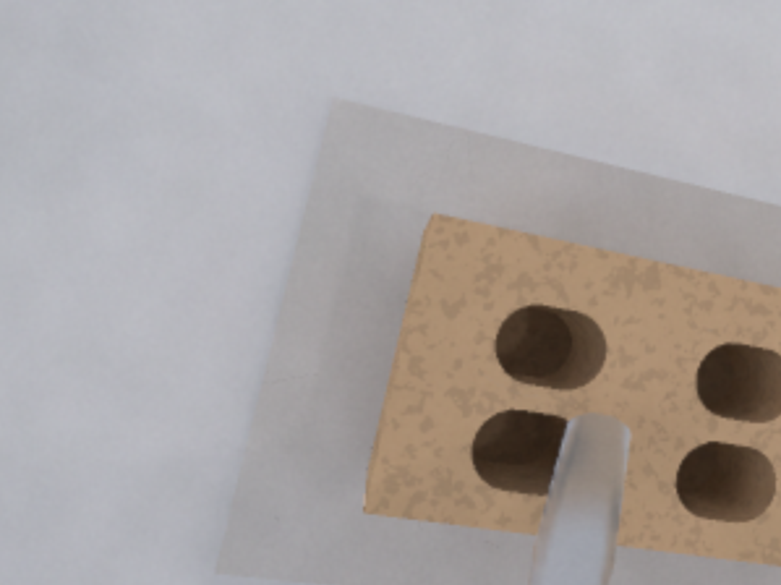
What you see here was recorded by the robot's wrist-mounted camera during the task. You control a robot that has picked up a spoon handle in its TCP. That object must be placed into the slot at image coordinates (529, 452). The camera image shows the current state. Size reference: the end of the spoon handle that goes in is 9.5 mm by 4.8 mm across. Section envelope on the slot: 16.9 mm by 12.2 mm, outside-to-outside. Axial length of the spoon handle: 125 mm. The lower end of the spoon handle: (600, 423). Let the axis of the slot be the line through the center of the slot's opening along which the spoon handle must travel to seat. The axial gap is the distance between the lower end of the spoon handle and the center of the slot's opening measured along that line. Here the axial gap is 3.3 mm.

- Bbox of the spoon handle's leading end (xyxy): [581, 412, 619, 433]
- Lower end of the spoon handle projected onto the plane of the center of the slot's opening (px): (596, 421)

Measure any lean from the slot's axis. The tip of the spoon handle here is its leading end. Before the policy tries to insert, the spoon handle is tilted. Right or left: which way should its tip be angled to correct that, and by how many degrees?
Left, 14 degrees

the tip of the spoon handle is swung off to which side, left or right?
right

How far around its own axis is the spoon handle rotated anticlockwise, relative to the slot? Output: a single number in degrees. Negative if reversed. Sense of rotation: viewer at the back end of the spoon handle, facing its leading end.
1

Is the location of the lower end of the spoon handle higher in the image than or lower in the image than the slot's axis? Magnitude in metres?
0.004 m higher

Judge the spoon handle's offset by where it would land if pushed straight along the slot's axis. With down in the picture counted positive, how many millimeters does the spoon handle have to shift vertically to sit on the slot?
4 mm

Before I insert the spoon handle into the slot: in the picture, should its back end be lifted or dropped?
Lifted
